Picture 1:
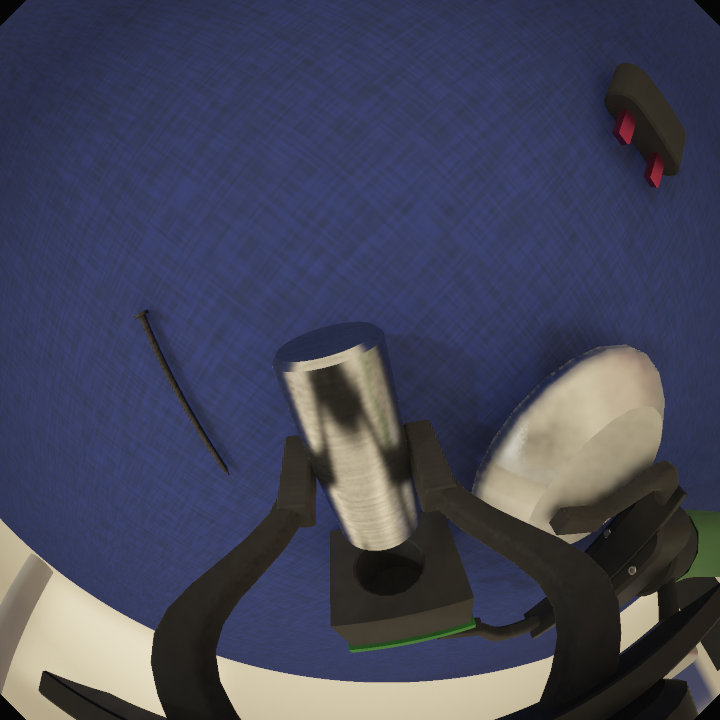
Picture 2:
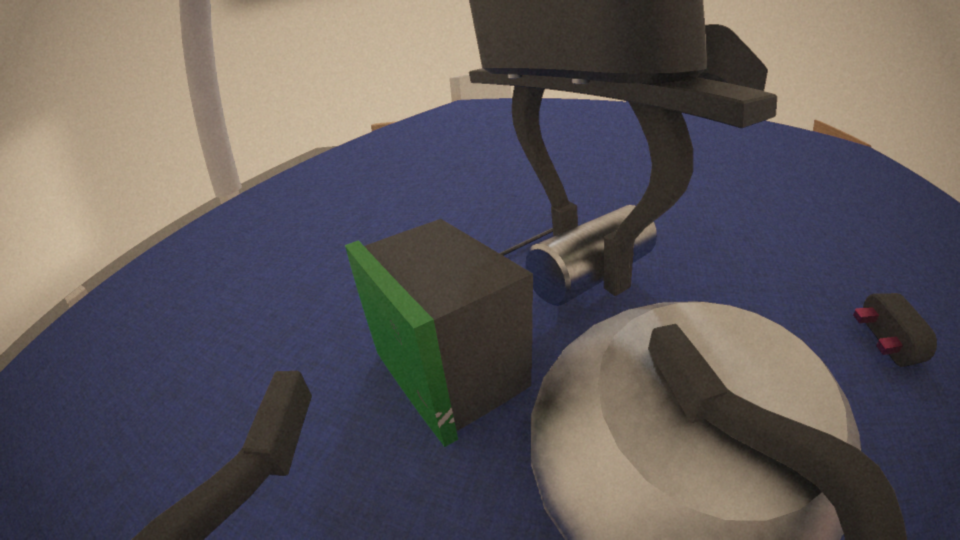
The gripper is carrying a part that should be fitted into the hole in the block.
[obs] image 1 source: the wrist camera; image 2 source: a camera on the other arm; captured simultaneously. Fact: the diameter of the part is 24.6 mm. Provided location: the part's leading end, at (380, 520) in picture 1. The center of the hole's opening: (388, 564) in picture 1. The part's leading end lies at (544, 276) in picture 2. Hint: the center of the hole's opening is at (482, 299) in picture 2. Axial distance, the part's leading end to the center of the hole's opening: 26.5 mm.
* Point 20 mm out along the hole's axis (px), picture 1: (378, 536)
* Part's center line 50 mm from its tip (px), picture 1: (337, 380)
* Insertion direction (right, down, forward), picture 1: [0.23, 0.90, 0.36]
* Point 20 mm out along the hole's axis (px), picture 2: (527, 277)
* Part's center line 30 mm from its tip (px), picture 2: (596, 250)
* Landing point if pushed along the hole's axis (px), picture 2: (486, 305)
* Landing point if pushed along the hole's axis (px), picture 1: (394, 560)

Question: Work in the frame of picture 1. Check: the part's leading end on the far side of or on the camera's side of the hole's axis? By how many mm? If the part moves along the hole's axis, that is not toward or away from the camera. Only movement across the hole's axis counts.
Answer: Far side, 1.1 mm

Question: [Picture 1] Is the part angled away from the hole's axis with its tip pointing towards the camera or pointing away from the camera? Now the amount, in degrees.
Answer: 0 degrees

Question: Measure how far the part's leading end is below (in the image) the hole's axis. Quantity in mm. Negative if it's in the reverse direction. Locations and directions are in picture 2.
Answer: 2.5

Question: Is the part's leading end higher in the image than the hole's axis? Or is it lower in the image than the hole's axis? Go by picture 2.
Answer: Lower

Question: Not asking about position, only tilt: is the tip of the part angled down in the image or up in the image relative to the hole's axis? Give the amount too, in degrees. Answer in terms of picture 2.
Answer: 0 degrees
